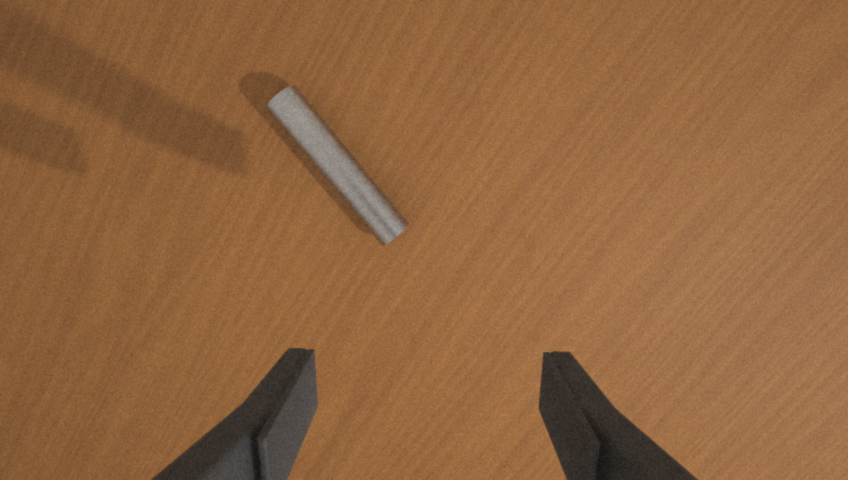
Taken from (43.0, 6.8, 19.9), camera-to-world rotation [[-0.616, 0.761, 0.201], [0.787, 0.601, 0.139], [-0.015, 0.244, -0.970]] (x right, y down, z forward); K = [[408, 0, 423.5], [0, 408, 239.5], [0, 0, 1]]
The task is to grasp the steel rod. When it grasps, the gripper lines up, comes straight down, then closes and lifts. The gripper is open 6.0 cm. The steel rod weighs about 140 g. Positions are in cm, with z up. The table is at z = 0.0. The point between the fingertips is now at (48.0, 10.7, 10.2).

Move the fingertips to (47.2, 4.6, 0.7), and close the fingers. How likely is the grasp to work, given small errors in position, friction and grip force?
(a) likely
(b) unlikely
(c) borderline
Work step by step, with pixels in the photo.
Open fingertips: (274, 178) and (401, 179)
Their height above the table: 0.7 cm
Way in: clear.
The fingers overlap it by 1.0 cm from their tips.
Width at the pads: 3.1 cm
Once gripped, the pads press on it head-on.
Weight: about 140 g
Center of mass: (340, 168), 0.6 cm horizontally from the middle of where it's gripped
The pads can hold that.
Answer: a

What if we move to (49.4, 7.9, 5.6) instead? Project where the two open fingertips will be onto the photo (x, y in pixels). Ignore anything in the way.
(268, 291) and (428, 293)

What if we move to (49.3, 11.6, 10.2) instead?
(318, 429) and (534, 432)

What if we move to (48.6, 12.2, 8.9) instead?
(357, 391) and (552, 394)

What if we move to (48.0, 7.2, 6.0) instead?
(268, 255) and (435, 256)
